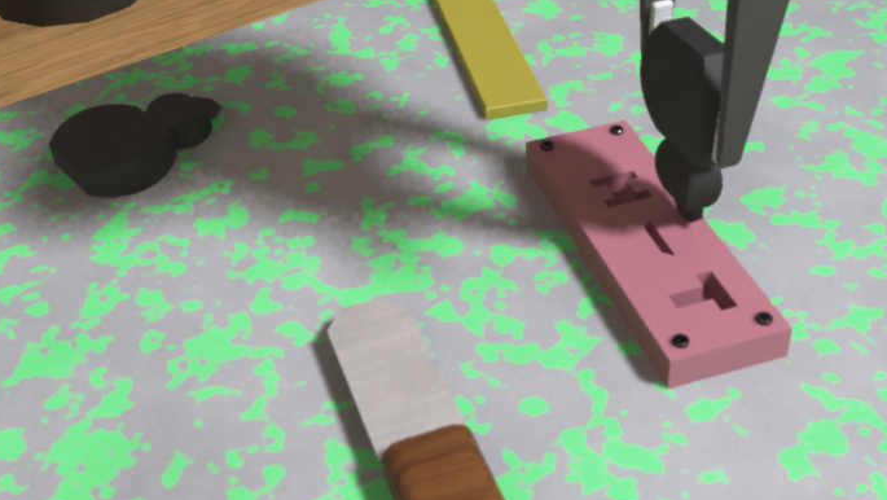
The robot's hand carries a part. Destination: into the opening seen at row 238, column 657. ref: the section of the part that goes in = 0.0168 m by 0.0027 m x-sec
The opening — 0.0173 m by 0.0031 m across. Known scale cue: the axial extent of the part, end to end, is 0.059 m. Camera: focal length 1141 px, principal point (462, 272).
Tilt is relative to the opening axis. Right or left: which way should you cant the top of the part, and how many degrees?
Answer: Right, 2 degrees
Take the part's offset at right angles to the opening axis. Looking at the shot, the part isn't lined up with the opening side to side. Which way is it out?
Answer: Right
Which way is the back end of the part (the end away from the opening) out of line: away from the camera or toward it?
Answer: Away from the camera
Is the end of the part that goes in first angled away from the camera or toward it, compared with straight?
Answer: toward
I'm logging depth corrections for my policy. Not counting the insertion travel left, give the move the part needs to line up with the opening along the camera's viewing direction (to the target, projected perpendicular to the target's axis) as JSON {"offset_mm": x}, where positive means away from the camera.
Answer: {"offset_mm": -10.9}
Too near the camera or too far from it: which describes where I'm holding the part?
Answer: Too far from it.
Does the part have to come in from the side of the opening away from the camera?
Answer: Yes
